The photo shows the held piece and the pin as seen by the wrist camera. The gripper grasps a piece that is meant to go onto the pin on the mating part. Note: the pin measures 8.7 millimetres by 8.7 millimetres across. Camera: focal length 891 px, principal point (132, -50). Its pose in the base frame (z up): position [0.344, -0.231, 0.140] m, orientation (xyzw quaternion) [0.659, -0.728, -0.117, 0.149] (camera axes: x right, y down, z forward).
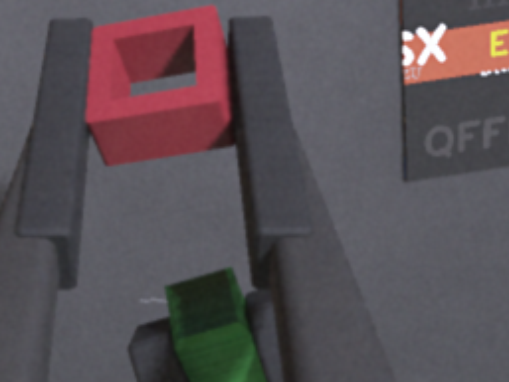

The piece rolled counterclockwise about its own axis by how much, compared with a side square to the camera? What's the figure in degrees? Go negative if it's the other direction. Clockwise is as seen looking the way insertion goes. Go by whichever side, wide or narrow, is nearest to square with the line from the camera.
-14

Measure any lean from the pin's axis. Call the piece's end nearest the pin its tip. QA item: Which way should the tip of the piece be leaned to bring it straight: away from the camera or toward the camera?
The tip should be leaned 3° toward the camera.

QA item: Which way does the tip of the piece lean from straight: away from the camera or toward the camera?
The tip leans 3° away from the camera.

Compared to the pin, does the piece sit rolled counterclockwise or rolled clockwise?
clockwise

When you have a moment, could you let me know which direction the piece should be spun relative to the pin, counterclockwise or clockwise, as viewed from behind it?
Counterclockwise

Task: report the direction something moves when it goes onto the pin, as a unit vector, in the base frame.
[-0.95, -0.22, -0.20]

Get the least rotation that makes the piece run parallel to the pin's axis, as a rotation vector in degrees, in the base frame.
[-1, 2, 1]

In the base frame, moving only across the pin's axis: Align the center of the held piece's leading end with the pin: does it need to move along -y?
no

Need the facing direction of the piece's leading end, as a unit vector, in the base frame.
[-0.95, -0.20, -0.24]

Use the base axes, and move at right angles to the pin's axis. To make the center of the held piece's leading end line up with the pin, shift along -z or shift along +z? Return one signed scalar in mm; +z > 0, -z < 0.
21

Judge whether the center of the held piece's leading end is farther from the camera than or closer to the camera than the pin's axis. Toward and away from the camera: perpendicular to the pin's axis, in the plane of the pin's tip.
farther
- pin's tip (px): (202, 303)
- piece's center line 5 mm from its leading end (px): (160, 80)
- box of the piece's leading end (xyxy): [104, 50, 237, 168]
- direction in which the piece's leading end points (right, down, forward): [0.26, 0.77, 0.58]
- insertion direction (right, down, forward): [0.29, 0.79, 0.54]
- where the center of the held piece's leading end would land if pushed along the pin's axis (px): (191, 164)
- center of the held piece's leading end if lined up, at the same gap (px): (177, 244)
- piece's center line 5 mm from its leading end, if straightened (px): (158, 79)
